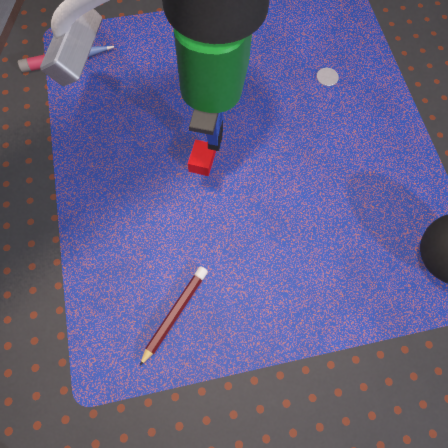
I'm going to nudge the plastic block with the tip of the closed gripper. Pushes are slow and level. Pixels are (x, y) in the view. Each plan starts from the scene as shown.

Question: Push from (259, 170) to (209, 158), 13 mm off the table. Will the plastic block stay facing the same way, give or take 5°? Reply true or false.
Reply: true

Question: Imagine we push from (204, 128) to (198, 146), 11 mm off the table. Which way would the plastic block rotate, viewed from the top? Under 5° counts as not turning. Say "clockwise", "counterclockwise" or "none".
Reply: counterclockwise

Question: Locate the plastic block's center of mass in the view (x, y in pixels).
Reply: (202, 158)

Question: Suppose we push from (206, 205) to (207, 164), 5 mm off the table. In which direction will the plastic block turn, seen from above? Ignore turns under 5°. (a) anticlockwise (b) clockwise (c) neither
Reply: a
